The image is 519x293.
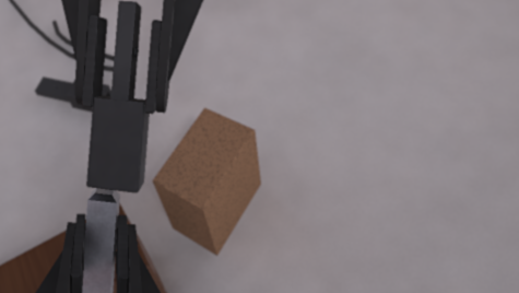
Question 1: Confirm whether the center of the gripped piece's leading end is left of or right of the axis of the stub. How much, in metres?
0.0028 m right
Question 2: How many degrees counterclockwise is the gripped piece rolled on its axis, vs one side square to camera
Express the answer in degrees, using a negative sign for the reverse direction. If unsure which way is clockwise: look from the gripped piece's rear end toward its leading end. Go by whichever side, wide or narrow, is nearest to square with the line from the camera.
-8.9
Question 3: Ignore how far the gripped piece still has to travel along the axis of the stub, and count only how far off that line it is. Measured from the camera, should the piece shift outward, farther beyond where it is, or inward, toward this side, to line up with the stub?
Outward
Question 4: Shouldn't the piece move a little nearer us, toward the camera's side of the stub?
No
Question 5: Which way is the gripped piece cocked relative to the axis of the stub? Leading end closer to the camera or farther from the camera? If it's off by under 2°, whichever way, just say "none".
closer
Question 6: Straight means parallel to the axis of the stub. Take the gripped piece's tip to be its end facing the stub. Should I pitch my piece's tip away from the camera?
Yes.
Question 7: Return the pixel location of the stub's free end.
[104, 191]
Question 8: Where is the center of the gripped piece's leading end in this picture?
[116, 184]
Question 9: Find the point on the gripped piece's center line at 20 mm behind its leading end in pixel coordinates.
[122, 106]
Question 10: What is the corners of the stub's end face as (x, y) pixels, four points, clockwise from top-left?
[97, 187], [114, 189], [112, 194], [95, 192]
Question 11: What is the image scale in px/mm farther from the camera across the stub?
1.2
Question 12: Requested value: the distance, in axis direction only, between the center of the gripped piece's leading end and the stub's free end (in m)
0.0024
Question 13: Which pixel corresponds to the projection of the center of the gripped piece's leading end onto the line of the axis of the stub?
[105, 182]
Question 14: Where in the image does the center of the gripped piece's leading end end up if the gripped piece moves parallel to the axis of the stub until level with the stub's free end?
[115, 194]
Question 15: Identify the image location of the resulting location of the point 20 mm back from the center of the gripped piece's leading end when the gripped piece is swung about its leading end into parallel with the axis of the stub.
[121, 106]
